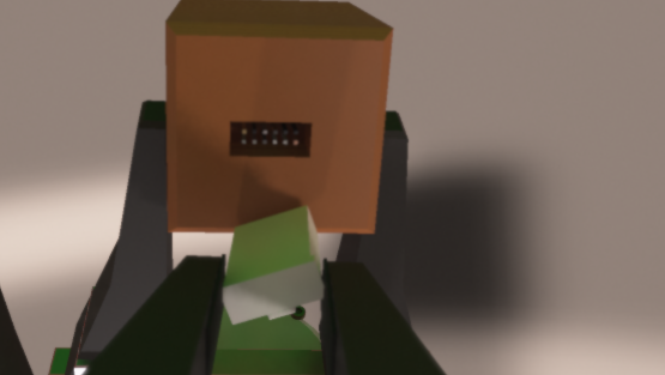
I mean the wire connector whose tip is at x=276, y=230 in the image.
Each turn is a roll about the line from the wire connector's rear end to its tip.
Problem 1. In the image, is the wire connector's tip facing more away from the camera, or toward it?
away
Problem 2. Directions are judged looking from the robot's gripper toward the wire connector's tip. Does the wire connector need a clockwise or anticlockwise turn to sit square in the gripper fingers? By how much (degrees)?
clockwise, 21°
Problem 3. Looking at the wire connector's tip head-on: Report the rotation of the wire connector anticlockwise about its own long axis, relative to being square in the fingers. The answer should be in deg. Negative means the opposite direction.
-21
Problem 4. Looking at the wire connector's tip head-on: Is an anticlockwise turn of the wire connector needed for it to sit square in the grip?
yes
